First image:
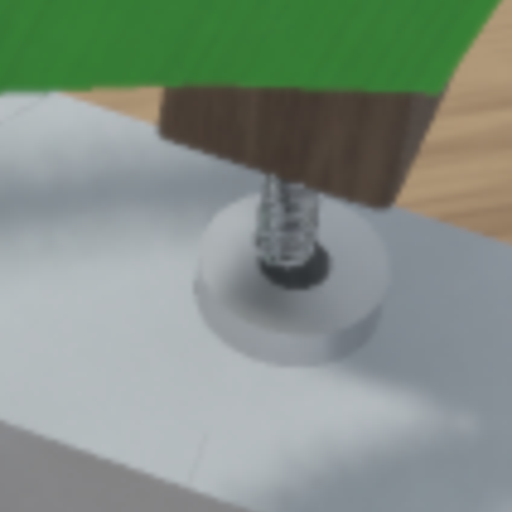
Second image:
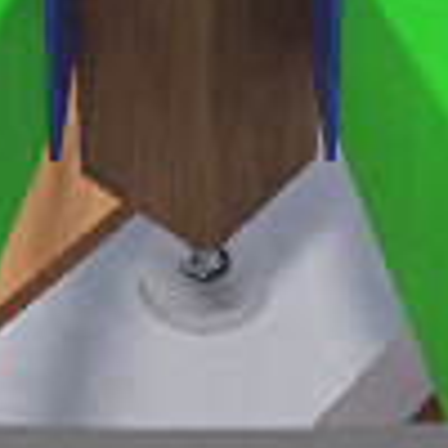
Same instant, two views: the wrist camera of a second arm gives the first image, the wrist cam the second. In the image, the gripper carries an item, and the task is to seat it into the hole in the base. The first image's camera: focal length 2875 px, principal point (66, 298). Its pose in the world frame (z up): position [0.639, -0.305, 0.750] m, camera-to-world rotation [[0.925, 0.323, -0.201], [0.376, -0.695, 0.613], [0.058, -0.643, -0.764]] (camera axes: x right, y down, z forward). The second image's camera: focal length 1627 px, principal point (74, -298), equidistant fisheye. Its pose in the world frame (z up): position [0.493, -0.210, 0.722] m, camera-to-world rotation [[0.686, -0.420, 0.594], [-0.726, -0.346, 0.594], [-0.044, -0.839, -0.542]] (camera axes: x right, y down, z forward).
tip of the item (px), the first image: (283, 246)
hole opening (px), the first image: (294, 261)
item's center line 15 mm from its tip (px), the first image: (302, 138)
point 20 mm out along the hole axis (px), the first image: (319, 121)
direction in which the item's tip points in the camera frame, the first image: [-0.06, 0.66, 0.74]
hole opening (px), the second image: (205, 261)
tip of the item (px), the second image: (201, 259)
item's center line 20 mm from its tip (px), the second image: (199, 165)
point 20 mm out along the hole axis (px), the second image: (207, 169)
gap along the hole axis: 2.0 mm
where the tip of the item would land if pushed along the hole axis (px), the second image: (201, 267)
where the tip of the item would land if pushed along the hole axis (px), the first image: (280, 259)
